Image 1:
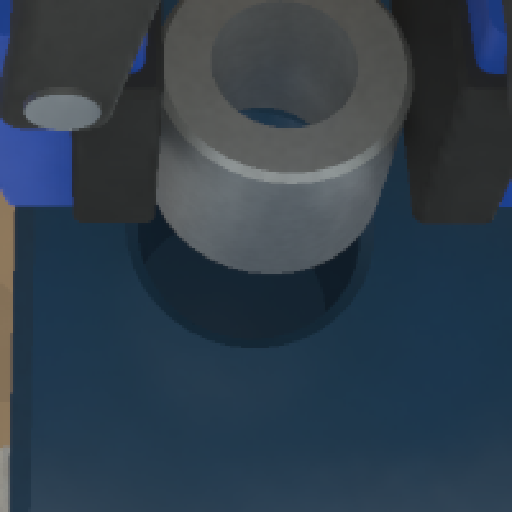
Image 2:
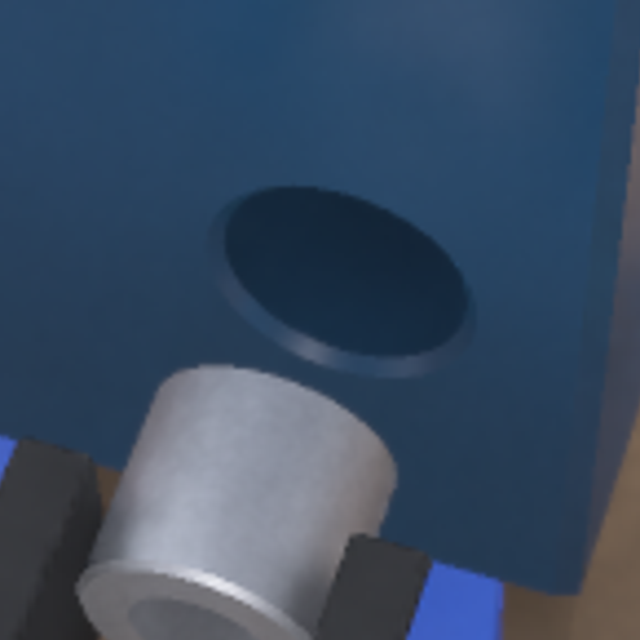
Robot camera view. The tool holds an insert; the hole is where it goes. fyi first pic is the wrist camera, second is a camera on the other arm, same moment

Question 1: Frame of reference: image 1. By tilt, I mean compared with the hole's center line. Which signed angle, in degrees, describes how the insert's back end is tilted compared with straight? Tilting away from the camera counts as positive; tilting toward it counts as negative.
+5°

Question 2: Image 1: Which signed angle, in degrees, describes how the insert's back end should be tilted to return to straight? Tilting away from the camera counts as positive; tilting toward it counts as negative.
-5°

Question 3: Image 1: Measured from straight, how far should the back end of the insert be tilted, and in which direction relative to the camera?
5°, toward the camera
